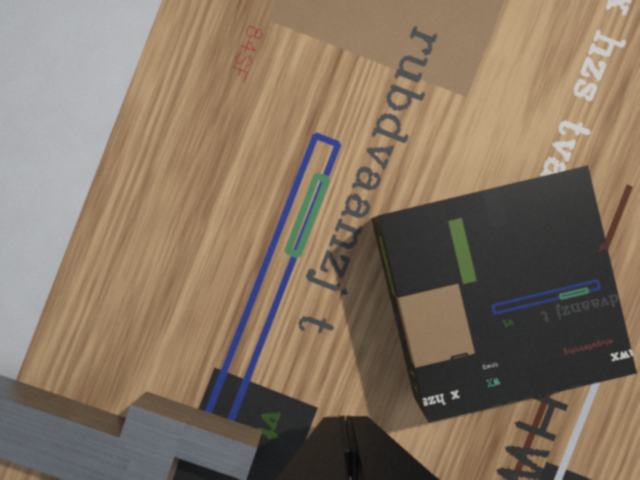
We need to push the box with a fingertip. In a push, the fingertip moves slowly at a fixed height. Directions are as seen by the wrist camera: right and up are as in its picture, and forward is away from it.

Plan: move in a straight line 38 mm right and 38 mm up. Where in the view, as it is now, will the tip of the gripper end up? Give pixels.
(455, 319)

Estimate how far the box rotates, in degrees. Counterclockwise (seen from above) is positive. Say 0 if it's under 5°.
0

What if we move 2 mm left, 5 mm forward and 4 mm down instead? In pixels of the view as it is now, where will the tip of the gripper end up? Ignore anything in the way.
(339, 432)

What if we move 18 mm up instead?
(345, 376)
